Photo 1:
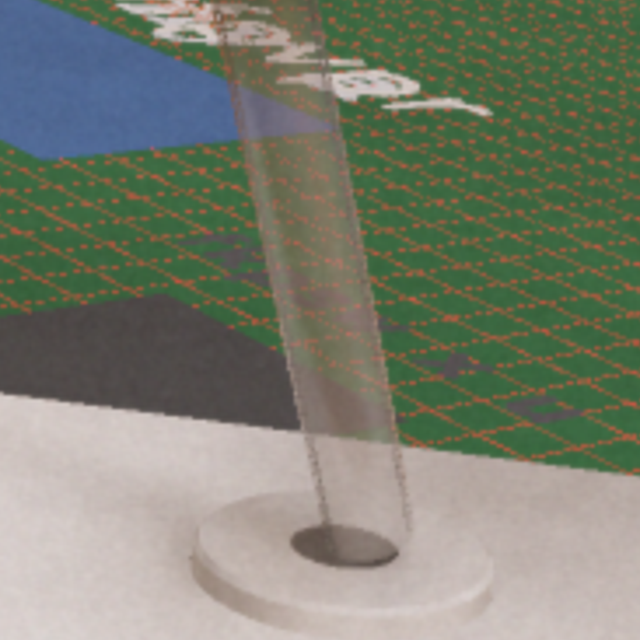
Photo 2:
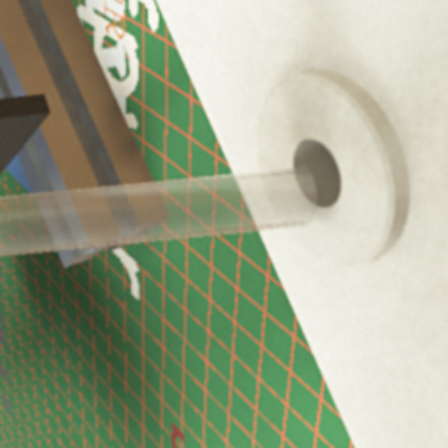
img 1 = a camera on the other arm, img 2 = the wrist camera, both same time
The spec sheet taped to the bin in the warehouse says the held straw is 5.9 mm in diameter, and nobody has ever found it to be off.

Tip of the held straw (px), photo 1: (371, 536)
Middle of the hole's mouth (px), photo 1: (344, 546)
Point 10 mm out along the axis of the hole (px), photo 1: (360, 400)
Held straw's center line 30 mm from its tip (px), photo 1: (282, 92)
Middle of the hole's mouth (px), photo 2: (316, 173)
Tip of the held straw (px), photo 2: (305, 196)
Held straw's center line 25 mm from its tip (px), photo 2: (56, 220)
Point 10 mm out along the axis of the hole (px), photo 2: (230, 203)
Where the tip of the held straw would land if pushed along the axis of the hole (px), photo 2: (317, 192)
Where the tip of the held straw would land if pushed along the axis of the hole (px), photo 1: (368, 556)

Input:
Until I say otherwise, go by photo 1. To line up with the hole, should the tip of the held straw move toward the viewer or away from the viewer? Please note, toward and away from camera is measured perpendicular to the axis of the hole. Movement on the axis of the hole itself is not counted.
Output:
Away

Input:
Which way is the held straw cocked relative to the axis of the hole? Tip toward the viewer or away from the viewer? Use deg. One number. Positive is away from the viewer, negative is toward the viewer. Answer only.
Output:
10

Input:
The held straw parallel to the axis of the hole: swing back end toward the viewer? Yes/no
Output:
No

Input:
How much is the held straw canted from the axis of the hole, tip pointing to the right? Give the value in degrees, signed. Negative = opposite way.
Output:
16

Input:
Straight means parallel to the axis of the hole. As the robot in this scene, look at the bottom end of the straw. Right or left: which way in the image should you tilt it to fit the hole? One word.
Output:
left

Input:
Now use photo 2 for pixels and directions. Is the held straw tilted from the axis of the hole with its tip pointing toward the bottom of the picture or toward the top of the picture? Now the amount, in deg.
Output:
Down, 14 degrees

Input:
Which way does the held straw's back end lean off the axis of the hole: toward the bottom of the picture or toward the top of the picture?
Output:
Up
